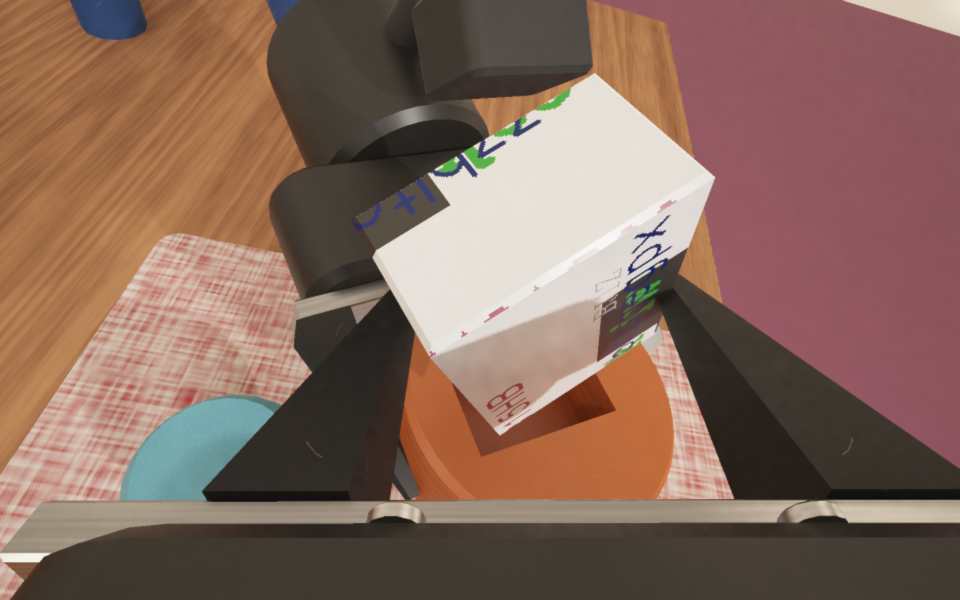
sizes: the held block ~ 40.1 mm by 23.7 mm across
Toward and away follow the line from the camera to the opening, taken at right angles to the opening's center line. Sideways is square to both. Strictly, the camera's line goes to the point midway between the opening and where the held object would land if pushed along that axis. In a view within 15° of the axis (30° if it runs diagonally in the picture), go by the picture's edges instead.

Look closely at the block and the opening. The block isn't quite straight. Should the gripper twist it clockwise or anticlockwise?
clockwise
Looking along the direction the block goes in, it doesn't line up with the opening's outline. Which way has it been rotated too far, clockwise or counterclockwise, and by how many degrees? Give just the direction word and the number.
counterclockwise 8
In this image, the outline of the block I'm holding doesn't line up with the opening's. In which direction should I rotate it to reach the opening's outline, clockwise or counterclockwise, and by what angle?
Clockwise, 8°.
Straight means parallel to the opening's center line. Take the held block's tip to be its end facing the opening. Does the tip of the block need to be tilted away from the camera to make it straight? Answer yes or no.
no
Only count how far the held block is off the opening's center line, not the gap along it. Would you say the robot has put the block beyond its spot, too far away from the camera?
No
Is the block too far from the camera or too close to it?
Too close to the camera, by 5 mm.
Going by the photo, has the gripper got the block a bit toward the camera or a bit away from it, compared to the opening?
A bit toward the camera, 5 mm.
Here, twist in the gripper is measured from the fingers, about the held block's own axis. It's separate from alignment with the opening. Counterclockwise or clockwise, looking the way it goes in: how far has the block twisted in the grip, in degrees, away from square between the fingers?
counterclockwise, 31 degrees
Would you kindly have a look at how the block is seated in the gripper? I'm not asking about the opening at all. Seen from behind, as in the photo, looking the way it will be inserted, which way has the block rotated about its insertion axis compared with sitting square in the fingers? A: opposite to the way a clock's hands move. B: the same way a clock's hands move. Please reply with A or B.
A
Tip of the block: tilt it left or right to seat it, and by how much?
Left by 14°
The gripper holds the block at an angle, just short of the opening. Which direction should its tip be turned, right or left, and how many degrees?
Left, 14 degrees
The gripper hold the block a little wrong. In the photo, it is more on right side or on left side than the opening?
Left side
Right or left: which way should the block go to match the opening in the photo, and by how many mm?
Right, 4 mm
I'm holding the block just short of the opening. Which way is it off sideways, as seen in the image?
Left.
